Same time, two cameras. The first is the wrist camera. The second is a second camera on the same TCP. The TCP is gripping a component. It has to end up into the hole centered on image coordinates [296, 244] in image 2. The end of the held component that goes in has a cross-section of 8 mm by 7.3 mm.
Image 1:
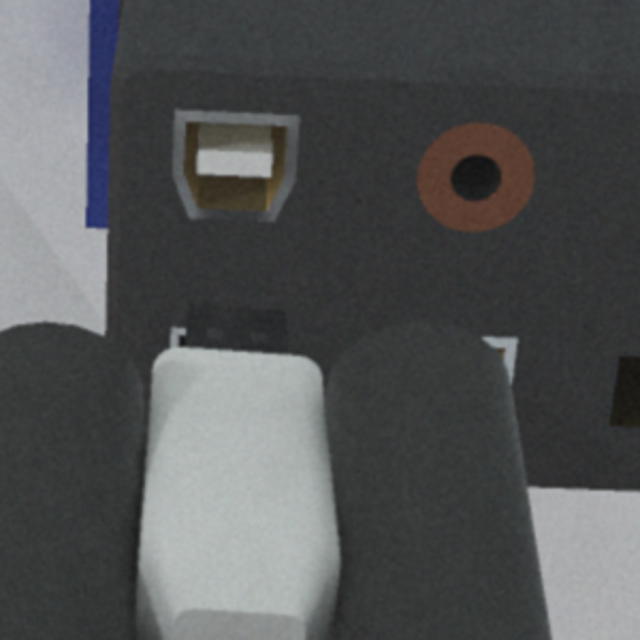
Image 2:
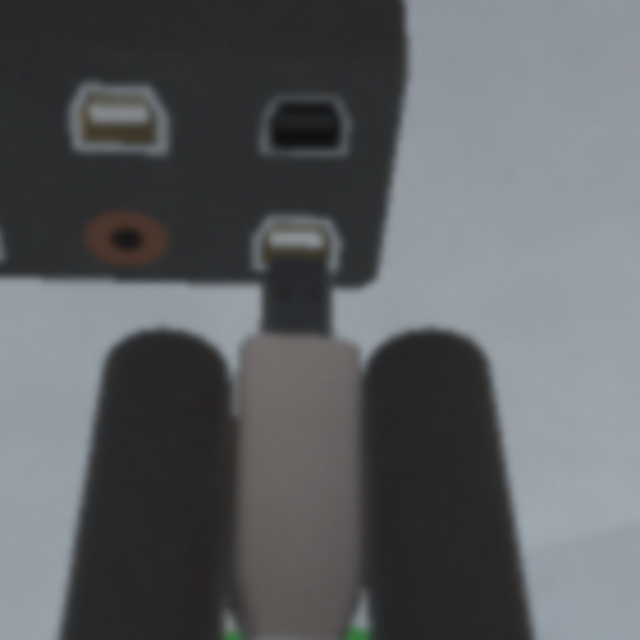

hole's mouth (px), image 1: (234, 167)
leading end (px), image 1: (232, 345)
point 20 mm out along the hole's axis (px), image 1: (234, 265)
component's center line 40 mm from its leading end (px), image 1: (235, 617)
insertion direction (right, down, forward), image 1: [0.00, -0.45, 0.89]
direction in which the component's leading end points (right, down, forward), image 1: [-0.01, -0.42, 0.91]
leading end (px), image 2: (297, 275)
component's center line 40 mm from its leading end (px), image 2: (295, 607)
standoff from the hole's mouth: 14 mm
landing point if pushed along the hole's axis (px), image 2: (297, 186)
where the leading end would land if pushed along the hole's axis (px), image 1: (233, 275)
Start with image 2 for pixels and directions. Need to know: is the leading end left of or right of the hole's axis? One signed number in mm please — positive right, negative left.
0
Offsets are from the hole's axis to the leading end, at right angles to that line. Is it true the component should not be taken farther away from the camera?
No
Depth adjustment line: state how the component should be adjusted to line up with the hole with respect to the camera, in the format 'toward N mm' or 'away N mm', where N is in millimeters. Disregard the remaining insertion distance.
away 10 mm
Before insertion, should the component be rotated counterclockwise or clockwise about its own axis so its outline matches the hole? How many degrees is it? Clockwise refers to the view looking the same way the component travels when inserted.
counterclockwise, 1.9°
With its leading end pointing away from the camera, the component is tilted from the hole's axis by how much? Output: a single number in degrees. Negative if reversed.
-1.6
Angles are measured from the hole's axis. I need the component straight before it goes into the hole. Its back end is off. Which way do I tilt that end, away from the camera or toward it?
Toward the camera.
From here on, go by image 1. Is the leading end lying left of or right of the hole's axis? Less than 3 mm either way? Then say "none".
none
